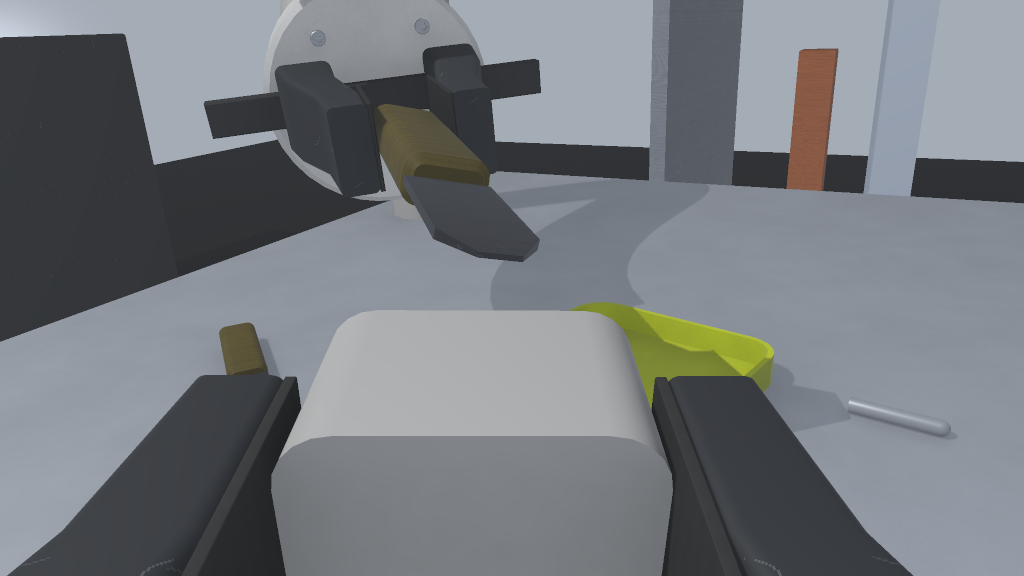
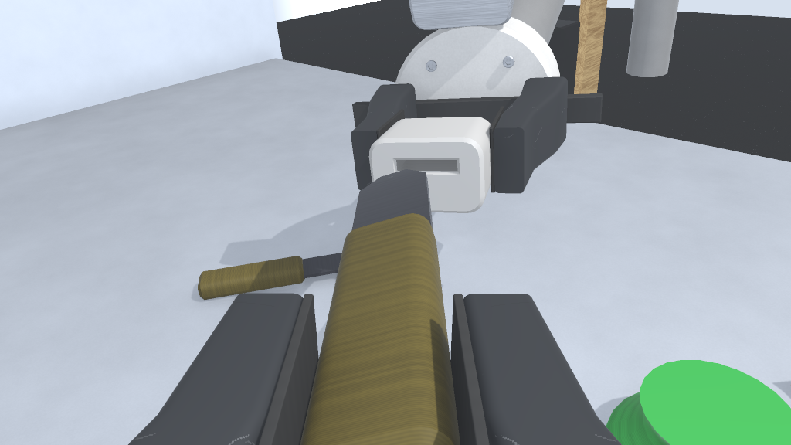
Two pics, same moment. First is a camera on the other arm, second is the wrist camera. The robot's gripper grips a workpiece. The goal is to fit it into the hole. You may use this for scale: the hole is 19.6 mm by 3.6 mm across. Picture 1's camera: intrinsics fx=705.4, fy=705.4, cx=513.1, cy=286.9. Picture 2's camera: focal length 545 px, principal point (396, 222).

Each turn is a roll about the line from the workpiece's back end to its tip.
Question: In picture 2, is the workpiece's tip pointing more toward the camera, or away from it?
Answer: away

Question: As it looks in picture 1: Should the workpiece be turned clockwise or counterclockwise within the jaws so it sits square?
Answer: counterclockwise

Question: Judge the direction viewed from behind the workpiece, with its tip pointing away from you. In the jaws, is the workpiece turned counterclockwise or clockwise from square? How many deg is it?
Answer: 17 degrees counterclockwise

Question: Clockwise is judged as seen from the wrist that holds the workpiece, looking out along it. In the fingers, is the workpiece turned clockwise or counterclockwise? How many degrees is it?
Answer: 17 degrees counterclockwise
